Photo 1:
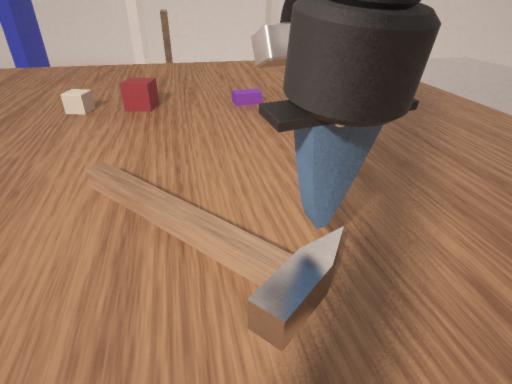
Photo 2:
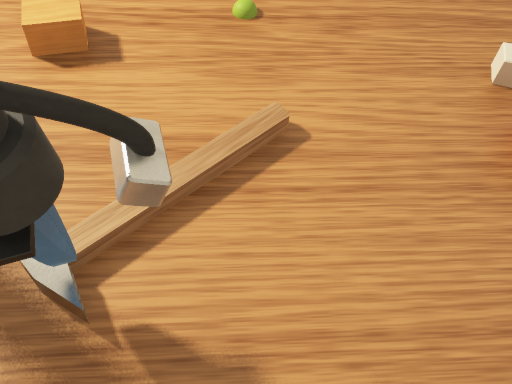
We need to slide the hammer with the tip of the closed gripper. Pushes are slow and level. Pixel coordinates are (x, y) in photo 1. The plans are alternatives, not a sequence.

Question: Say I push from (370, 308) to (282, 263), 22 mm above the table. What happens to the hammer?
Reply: It slides along with almost no turn.

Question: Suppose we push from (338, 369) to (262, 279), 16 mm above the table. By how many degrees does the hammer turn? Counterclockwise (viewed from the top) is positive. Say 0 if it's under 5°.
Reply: -30

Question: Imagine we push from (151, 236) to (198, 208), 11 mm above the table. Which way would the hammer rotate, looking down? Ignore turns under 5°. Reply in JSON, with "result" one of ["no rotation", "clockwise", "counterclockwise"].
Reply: {"result": "clockwise"}

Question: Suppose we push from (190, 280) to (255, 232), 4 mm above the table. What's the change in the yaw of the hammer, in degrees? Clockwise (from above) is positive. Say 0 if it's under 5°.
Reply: 41

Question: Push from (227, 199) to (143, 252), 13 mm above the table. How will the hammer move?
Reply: It slides, and turns counterclockwise by about 35° (seen from above).

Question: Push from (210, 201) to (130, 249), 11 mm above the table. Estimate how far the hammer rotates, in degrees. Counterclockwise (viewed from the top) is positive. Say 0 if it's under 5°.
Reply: 33
